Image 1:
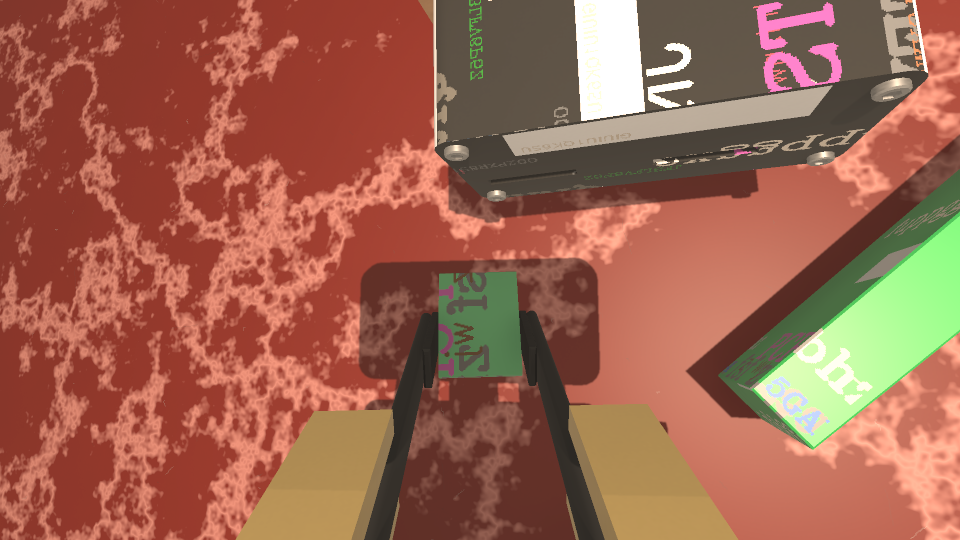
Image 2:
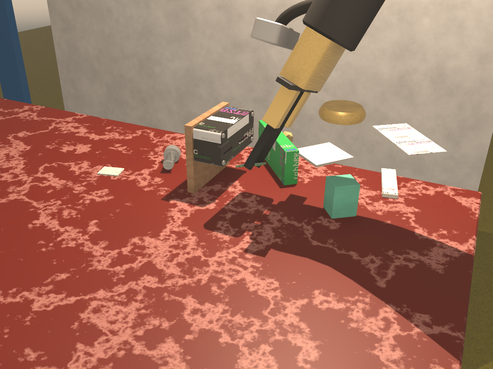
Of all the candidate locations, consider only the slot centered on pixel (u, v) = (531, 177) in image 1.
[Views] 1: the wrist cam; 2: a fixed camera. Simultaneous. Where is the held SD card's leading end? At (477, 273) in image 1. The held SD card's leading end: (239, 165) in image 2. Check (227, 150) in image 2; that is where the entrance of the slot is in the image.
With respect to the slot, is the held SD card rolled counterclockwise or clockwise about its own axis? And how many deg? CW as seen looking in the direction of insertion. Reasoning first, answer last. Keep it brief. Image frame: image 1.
Across its leading end, its midline runs from (439, 274) to (516, 272)
Matched to the slot, that would run from (441, 278) to (515, 267)
So it's rolled about 17° clockwise
So: clockwise, 17°
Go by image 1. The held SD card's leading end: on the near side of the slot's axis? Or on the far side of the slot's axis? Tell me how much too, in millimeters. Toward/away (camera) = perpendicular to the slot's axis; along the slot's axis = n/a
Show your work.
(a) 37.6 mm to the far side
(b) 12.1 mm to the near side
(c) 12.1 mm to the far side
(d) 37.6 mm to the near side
Image 1: leading end at (477, 273), slot at (531, 177)
Image 2: leading end at (239, 165), slot at (227, 150)
Let g be the gap along the axis, d the offset away from image 1's camera, and s the offset to the right in image 1
s ≈ -17.2 mm
In image 1 it looks 28.5 mm out along the axis: 0.94 g + 0.33 d + 0.02 s = 28.5
In image 2 it looks 15.5 mm across the axis (down is positive): 0.98 d - 0.21 s = 15.5
Solving: g = 26.4 mm, d = 12.1 mm
So: c
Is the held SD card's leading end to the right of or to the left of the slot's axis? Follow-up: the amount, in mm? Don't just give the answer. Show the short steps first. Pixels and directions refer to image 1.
Leading end at (477, 273), slot at (531, 177)
Gap along the axis ≈ 26.3 mm
Pushed straight in, it lands at (475, 192)
Its miss has a component of 56.2 px left
Scale that way ≈ 3.26 px/mm
Offset = 56.2 / 3.26 = 17.2 mm
So: left, 17.2 mm
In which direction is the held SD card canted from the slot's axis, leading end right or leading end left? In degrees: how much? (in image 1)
left, 1°
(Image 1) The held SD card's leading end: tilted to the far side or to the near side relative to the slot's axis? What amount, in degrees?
far side, 15°
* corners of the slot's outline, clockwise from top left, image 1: (487, 180), (575, 169), (577, 174), (491, 184)
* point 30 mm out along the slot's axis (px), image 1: (535, 278)
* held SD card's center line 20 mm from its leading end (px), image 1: (479, 335)
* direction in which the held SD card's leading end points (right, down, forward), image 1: [-0.03, -0.92, 0.40]
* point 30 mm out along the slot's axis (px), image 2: (248, 155)
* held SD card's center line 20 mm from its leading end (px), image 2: (254, 164)
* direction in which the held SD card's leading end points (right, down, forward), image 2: [-0.92, 0.05, 0.40]
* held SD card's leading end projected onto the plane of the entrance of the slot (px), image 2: (221, 161)
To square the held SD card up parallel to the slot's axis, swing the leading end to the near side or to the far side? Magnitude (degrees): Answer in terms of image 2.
near side, 2°
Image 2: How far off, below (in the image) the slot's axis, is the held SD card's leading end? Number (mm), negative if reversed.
15.6
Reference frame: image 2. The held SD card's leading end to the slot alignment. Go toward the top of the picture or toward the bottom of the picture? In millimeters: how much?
up, 15.6 mm
